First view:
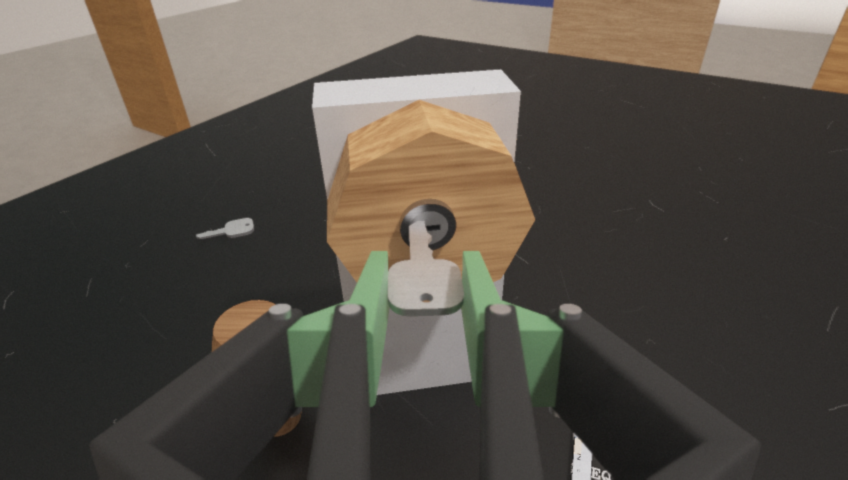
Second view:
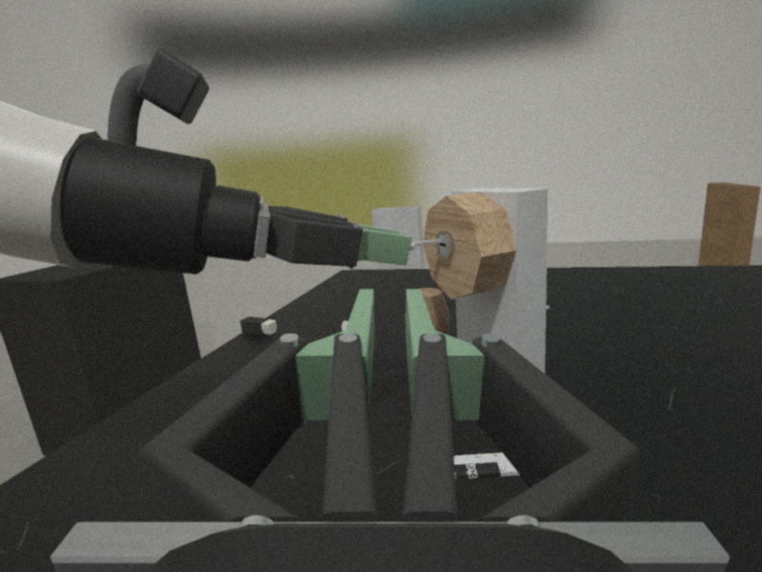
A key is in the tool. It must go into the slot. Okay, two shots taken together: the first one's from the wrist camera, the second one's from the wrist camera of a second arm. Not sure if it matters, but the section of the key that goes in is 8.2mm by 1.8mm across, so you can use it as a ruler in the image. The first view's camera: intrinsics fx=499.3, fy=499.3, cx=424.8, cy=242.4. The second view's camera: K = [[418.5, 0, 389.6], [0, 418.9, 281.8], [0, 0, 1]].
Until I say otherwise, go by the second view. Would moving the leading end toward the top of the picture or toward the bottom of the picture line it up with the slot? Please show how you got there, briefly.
Leading end at (440, 240), slot at (443, 244)
Gap along the axis ≈ 0.3 mm
Pushed straight in, it lands at (440, 240)
Its miss has a component of 4.4 px toward the top of the picture
Scale that way ≈ 1.37 px/mm
Offset = 4.4 / 1.37 = 3.2 mm
=> down
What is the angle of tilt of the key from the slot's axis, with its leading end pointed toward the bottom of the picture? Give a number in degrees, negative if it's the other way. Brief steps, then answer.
Leading end at (440, 240)
20 mm back along its center line: (415, 244)
If it were straight, that would be at (416, 244)
The difference has a component of 0.4 px toward the top of the picture
At about 1.4 px/mm, that's 0.4 / 1.4 = 0.3 mm
Its rear end leans asin(0.3 / 20) = 1° that way, so its leading end points toward the bottom of the picture
=> 1
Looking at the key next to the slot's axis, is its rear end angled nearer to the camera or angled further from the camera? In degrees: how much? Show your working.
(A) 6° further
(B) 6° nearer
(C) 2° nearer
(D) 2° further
If it were straight, the key would be seen about 59° from end-on
It's seen about 65° from end-on
Its rear end leans 65 - 59 = 6° further from the camera, so its leading end points nearer to the camera
=> A
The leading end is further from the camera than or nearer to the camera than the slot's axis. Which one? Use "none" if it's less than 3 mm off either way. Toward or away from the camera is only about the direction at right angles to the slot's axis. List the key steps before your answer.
The second view: leading end at (440, 240), slot at (443, 244)
The first view: leading end at (420, 223), slot at (428, 228)
Let g be the gap along the axis, d the offset away from the second view's camera, and s the offset downward in the second view
s ≈ -3.2 mm
In the second view it looks 1.3 mm out along the axis: 0.86 g + 0.52 d = 1.3
In the first view it looks -2.1 mm across the axis (right is positive): -1.0 d = -2.1
Solving: g = 0.2 mm, d = 2.1 mm
=> none
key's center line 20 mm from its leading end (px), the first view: (423, 258)
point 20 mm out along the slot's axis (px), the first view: (438, 262)
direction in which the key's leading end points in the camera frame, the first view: [-0.05, -0.59, 0.81]
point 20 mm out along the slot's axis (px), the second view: (419, 248)
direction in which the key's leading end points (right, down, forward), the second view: [0.94, -0.16, 0.30]
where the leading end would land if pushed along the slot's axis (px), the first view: (420, 222)
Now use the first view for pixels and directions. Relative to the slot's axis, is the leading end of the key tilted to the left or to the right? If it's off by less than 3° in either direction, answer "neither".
right
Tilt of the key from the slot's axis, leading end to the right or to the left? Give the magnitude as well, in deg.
6° right
